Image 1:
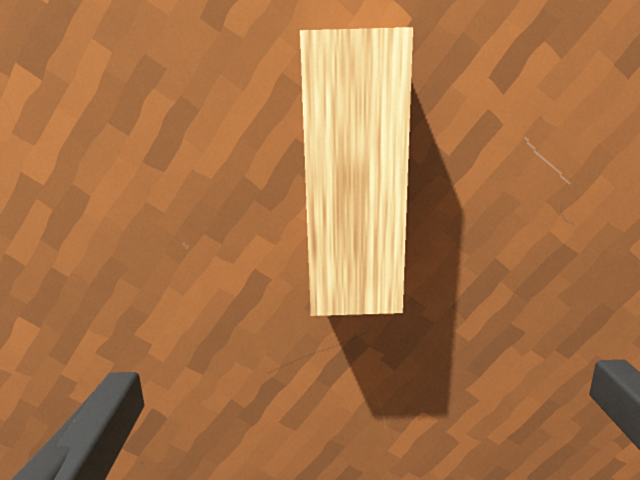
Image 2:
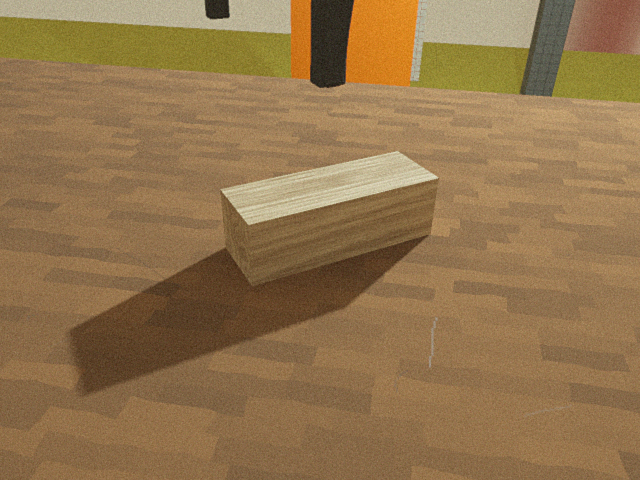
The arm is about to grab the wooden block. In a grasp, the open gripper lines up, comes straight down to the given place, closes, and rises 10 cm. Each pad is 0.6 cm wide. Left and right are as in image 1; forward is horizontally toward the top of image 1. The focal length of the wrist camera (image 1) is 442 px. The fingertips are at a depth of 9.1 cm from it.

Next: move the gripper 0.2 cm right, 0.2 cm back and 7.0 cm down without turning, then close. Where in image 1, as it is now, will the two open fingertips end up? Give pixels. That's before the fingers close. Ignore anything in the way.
(219, 269) and (477, 263)

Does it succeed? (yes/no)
yes

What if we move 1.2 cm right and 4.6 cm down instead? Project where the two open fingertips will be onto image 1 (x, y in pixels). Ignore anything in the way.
(237, 292) and (540, 285)

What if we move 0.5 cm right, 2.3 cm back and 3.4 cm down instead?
(213, 379) and (525, 371)
